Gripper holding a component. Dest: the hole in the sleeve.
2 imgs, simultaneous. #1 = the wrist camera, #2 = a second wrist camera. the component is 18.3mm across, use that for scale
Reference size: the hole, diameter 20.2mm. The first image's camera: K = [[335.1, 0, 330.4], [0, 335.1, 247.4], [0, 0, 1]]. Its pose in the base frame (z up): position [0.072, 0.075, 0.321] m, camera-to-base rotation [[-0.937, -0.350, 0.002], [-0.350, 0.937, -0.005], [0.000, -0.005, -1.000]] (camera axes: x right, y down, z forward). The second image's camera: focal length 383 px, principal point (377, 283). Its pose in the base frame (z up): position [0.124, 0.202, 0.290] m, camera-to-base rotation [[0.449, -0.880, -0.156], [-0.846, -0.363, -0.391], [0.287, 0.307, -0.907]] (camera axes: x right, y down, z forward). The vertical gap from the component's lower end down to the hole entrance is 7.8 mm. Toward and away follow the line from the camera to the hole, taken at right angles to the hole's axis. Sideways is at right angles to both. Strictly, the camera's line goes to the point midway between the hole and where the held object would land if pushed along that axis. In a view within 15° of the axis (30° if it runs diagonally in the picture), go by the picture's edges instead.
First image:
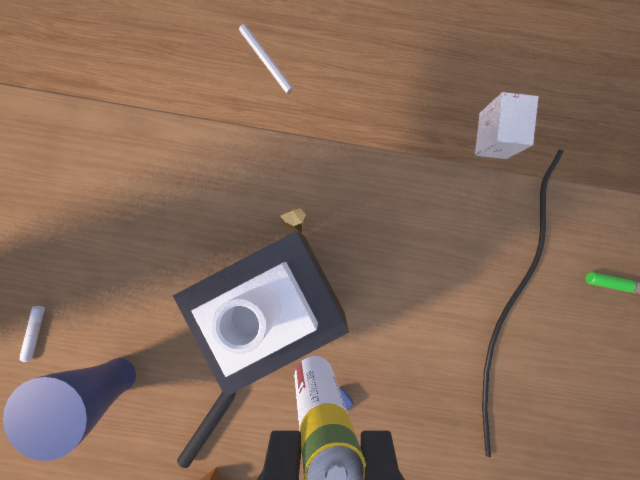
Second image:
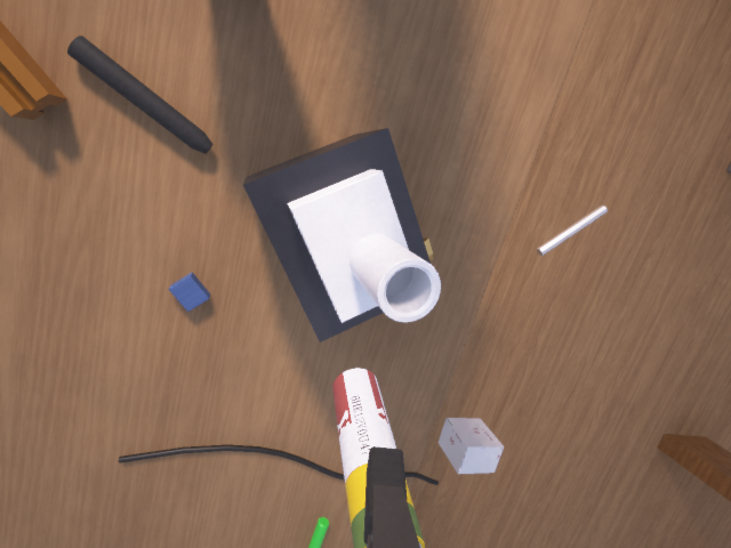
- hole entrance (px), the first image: (238, 326)
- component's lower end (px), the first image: (313, 374)
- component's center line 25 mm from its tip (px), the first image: (319, 401)
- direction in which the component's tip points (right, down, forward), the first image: [-0.15, -0.07, 0.99]
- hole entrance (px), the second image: (410, 291)
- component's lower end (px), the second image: (355, 385)
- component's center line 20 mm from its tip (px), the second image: (363, 423)
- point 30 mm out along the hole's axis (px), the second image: (442, 320)
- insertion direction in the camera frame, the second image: [-0.29, -0.31, 0.91]
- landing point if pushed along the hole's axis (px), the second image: (350, 375)
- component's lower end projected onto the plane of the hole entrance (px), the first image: (314, 368)
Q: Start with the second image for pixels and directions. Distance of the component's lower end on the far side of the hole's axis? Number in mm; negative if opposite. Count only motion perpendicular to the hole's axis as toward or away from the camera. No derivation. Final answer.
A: 17.0
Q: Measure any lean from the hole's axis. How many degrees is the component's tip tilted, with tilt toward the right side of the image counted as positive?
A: 8.6°
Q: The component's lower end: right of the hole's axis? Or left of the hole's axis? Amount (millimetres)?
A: 40.3 mm left
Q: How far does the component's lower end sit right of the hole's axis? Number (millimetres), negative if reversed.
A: -40.3
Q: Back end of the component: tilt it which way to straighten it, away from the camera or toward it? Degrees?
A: Toward the camera, 4.2°
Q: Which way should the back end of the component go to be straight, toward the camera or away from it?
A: Toward the camera, by 4.2°.
